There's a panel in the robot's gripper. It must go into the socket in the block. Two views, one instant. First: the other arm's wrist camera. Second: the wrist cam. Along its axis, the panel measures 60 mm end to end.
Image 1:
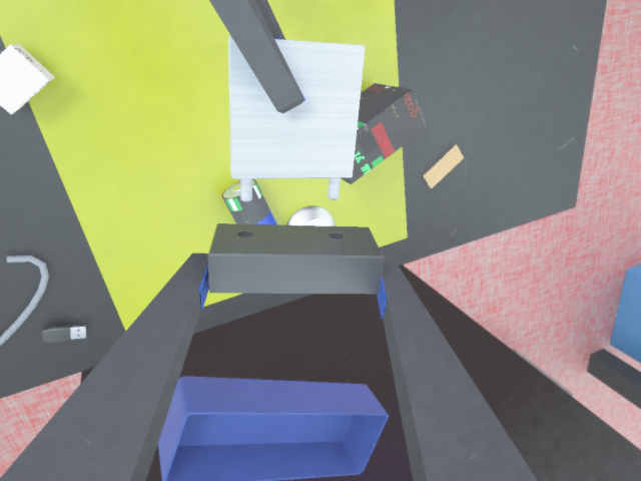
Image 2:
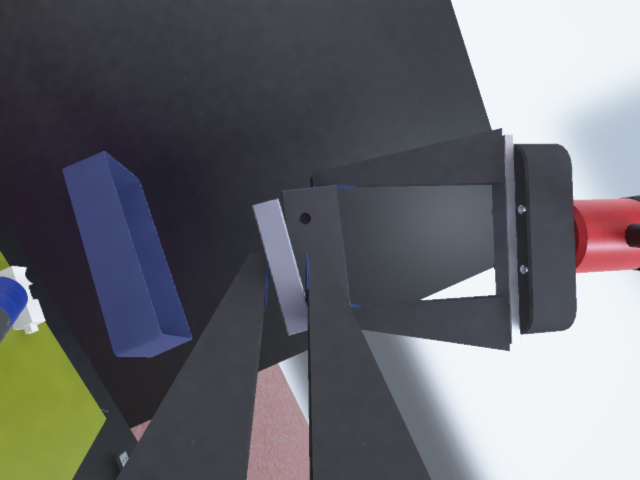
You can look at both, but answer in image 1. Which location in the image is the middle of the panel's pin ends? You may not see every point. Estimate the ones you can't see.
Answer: (290, 199)
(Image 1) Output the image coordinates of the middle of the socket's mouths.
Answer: (291, 234)
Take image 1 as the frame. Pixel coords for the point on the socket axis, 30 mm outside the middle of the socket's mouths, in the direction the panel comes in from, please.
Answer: (294, 160)
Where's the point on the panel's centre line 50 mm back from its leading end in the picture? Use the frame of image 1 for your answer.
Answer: (296, 70)
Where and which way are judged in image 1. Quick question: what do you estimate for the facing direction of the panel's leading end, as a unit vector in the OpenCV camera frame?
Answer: [-0.07, 0.91, 0.41]
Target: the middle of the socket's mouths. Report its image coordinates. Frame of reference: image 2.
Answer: (309, 253)
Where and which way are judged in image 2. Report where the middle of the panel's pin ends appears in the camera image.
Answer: (284, 257)
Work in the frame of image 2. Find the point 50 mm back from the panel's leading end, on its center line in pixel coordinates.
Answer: (283, 265)
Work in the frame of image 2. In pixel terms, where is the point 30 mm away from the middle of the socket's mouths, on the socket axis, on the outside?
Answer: (311, 256)
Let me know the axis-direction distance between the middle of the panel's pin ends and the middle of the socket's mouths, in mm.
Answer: 10 mm
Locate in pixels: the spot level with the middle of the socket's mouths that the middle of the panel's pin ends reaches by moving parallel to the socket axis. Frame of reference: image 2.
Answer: (285, 256)
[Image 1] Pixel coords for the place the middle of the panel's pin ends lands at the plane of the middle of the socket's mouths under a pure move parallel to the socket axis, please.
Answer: (289, 222)
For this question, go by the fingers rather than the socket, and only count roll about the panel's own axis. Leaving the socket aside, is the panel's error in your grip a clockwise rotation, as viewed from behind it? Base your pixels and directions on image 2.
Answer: No
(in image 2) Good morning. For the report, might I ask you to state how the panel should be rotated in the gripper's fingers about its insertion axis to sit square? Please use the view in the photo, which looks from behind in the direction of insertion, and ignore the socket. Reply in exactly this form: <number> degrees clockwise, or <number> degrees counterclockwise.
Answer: 18 degrees clockwise
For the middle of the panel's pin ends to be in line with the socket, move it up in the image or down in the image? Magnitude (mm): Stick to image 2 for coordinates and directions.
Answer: up, 2 mm
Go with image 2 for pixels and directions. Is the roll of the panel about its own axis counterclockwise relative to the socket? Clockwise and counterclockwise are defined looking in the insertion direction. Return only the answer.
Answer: yes
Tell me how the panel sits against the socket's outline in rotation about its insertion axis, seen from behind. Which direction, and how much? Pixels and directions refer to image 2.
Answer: Counterclockwise, 9 degrees
